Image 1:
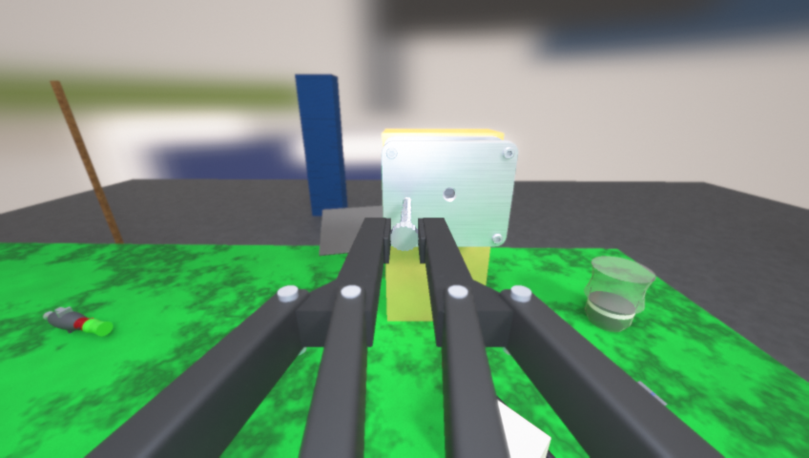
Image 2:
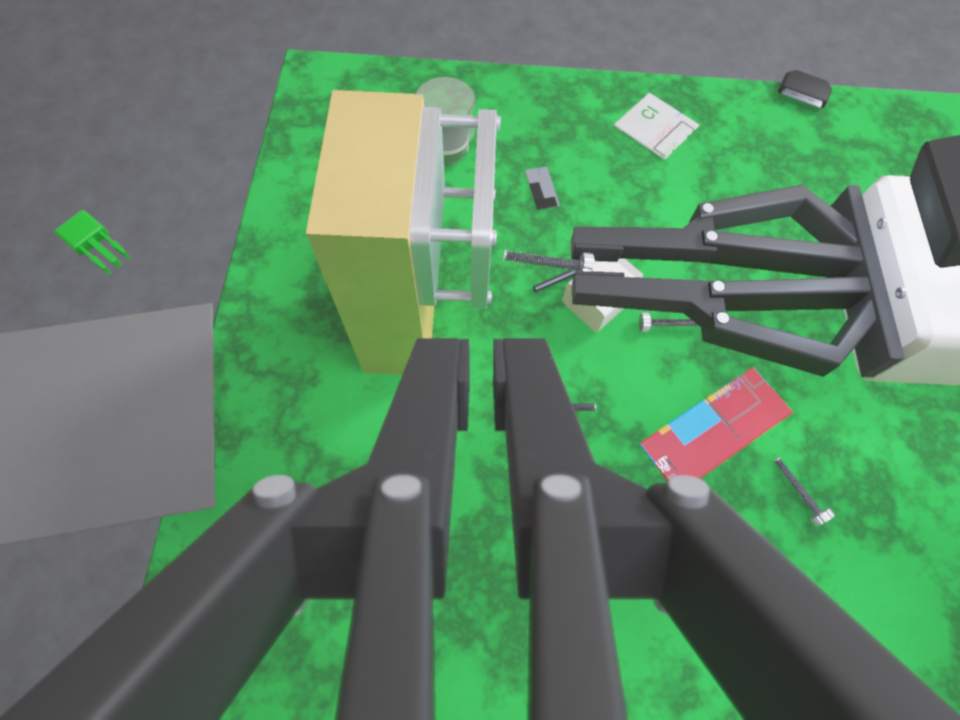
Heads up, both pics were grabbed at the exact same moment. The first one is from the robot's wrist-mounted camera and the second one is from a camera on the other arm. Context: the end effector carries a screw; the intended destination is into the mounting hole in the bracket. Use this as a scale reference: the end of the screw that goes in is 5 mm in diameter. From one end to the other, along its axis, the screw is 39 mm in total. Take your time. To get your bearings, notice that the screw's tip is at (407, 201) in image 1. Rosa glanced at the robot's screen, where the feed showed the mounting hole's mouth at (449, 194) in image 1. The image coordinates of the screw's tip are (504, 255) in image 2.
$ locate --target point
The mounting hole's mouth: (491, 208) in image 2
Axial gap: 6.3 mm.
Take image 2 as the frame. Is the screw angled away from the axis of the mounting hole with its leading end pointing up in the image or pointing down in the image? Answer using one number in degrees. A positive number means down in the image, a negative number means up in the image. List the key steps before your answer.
Leading end at (504, 255)
30 mm back along its center line: (570, 264)
If it were straight, that would be at (572, 258)
The difference has a component of 6.5 px down in the image
At about 2.3 px/mm, that's 6.5 / 2.3 = 2.8 mm
Its tail end leans asin(2.8 / 30) = 5° that way, so its leading end points up in the image
Answer: -5
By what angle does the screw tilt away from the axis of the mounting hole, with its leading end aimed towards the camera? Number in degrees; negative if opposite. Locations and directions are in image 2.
4
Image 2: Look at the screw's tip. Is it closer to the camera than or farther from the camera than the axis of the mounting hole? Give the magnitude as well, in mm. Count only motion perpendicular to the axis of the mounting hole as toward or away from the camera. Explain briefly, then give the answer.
Image 2: leading end at (504, 255), mounting hole at (491, 208)
Image 1: leading end at (407, 201), mounting hole at (449, 194)
Let g be the gap along the axis, d the offset away from image 2's camera, and s the offset downward in image 2
s ≈ 20.1 mm
In image 2 it looks 6.4 mm out along the axis: 1.0 g - 0.01 d = 6.4
In image 1 it looks -6.8 mm out along the axis: 0.31 g + 0.95 d + 0.11 s = -6.8
Solving: g = 6.3 mm, d = -11.5 mm
Answer: Closer, 11.5 mm
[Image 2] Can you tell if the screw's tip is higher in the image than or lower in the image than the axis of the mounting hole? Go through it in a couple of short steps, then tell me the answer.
Leading end at (504, 255), mounting hole at (491, 208)
Gap along the axis ≈ 6.3 mm
Pushed straight in, it lands at (489, 254)
Its miss has a component of 46.2 px down in the image
Scale that way ≈ 2.3 px/mm
Offset = 46.2 / 2.3 = 20.1 mm
Answer: Lower
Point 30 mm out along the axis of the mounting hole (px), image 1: (459, 212)
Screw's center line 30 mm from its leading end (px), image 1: (405, 228)
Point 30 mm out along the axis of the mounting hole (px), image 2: (558, 211)
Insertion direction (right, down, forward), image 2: [-1.00, -0.05, -0.01]
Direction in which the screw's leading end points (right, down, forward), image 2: [-0.99, -0.12, -0.09]
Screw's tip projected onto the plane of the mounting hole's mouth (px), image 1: (407, 198)
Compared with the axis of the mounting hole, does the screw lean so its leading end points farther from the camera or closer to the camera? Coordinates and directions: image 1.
Closer
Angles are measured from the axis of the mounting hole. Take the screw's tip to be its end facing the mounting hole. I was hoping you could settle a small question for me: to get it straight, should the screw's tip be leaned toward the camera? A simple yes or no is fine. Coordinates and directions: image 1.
No
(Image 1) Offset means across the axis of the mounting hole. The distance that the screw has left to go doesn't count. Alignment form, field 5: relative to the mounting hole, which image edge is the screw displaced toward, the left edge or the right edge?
Left edge
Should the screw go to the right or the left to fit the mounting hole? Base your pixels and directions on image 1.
It should go to the right.
